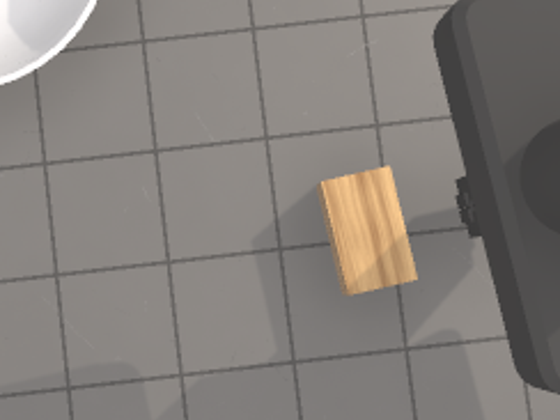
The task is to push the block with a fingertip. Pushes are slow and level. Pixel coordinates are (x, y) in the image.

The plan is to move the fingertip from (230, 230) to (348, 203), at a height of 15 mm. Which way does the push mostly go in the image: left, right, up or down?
right

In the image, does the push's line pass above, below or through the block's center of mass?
Above it

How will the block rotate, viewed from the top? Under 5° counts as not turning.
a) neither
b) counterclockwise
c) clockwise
c
